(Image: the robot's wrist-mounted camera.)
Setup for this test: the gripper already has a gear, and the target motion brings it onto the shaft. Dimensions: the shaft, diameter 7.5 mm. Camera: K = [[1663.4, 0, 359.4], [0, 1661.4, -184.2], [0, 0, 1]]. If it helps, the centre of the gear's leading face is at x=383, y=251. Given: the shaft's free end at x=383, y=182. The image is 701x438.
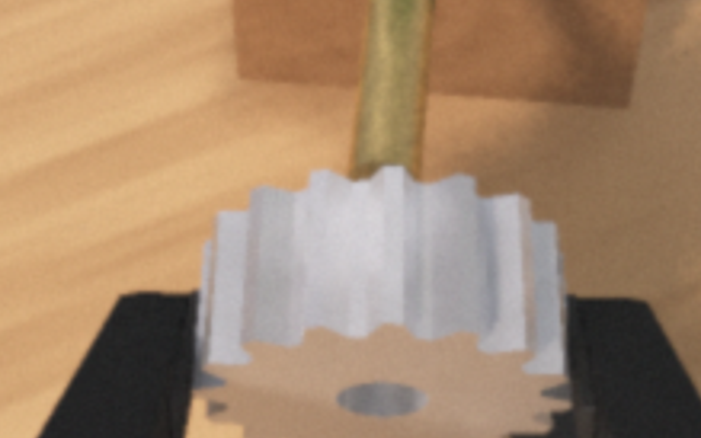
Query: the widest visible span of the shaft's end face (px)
74

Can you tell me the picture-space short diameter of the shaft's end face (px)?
42

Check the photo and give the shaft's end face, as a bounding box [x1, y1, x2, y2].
[346, 161, 420, 203]

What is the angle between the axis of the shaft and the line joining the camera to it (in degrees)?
56

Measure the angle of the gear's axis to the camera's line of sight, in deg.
65

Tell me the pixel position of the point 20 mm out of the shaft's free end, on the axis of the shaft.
x=365, y=364

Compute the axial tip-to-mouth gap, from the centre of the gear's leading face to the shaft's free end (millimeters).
9.5

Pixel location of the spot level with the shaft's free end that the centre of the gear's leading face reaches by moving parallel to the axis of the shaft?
x=391, y=168

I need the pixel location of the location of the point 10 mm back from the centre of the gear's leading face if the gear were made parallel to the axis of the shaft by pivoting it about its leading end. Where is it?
x=374, y=346

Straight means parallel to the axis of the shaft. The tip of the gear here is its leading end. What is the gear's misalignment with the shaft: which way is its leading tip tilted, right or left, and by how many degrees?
Left, 5 degrees

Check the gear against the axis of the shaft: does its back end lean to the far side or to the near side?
far side

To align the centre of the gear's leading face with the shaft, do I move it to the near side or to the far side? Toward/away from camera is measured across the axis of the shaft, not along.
far side

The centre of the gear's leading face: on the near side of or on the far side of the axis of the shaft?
near side
